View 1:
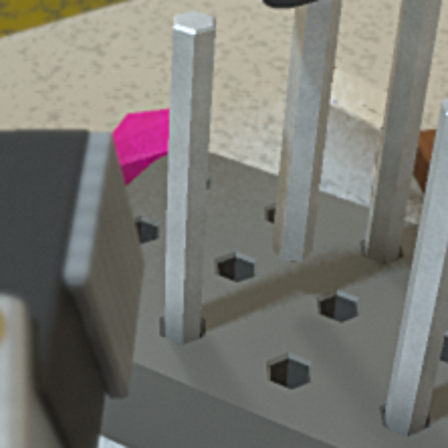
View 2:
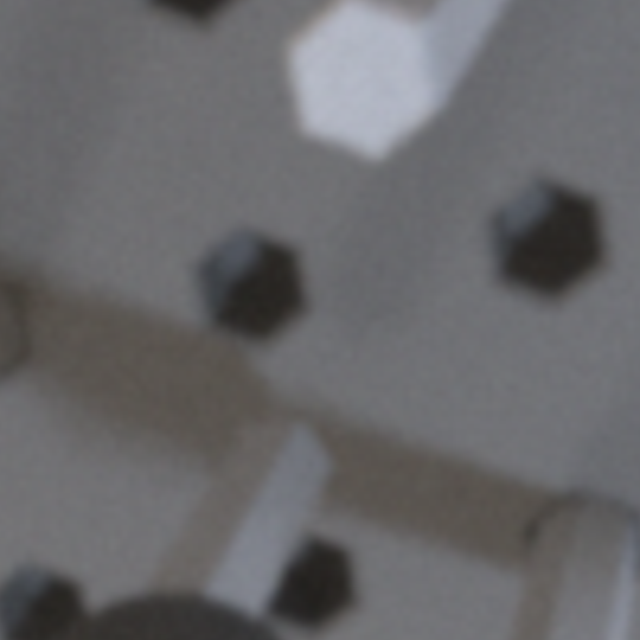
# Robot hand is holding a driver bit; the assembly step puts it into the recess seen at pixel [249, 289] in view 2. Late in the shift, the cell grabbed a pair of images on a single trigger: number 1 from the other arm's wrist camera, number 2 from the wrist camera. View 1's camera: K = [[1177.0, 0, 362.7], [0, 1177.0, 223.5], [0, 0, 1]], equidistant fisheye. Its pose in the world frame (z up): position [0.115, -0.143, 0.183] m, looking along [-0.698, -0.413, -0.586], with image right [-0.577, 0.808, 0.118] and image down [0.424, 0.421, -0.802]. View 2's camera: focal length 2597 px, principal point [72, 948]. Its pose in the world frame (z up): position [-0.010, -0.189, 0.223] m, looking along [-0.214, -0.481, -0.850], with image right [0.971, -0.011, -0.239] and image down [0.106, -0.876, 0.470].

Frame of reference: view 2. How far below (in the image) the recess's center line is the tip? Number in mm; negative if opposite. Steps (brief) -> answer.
Tip at [279, 465], recess at [249, 289]
Gap along the axis ≈ 11.4 mm
Pushed straight in, it lands at [304, 419]
Its miss has a component of 126.7 px down in the image
Scale that way ≈ 12.68 px/mm
Offset = 126.7 / 12.68 = 10.0 mm
Final answer: 10.0
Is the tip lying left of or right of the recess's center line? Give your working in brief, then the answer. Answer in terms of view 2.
Tip at [279, 465], recess at [249, 289]
Gap along the axis ≈ 11.4 mm
Pushed straight in, it lands at [304, 419]
Its miss has a component of 60.4 px right
Scale that way ≈ 12.72 px/mm
Offset = 60.4 / 12.72 = 4.7 mm
Final answer: Right
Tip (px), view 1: [291, 251]
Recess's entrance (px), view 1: [339, 305]
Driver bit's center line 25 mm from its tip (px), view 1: [302, 147]
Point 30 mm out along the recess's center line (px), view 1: [355, 187]
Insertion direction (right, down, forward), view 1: [-0.12, 0.80, 0.59]
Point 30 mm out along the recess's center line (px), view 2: [168, 402]
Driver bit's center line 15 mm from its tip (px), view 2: [243, 531]
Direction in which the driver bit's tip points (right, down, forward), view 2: [0.24, -0.47, 0.85]
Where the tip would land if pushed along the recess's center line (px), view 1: [287, 294]
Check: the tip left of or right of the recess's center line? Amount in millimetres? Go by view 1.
11.0 mm left
